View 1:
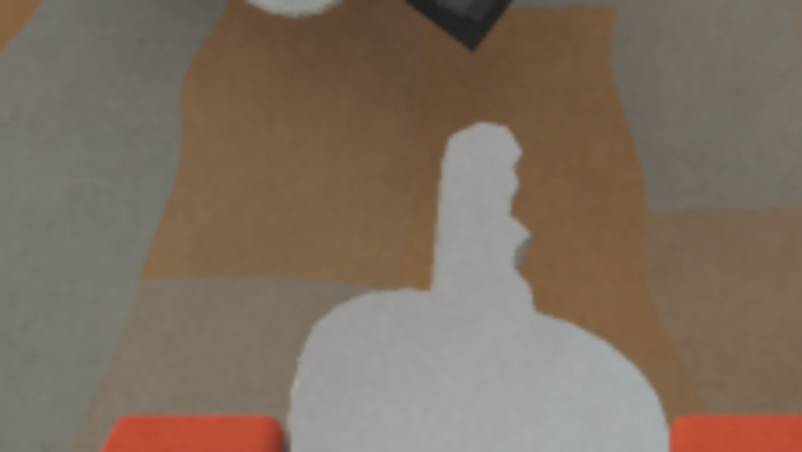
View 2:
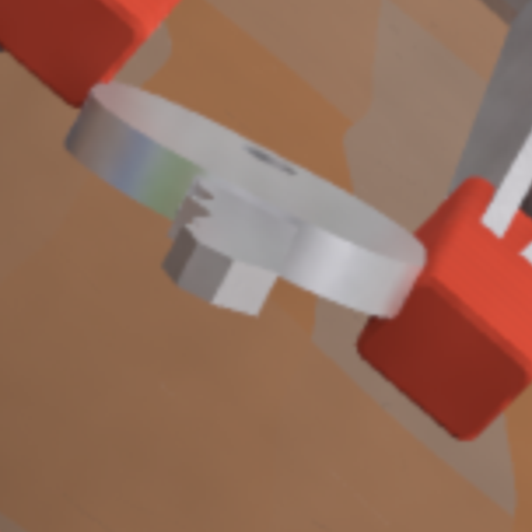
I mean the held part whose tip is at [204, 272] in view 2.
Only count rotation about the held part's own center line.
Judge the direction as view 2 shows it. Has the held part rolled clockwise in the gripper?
no

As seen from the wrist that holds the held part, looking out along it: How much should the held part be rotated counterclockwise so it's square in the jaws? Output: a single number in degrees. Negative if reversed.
14

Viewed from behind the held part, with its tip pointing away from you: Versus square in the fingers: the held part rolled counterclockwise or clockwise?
clockwise

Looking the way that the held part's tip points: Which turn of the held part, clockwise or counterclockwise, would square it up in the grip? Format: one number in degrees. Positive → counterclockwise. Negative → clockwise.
14
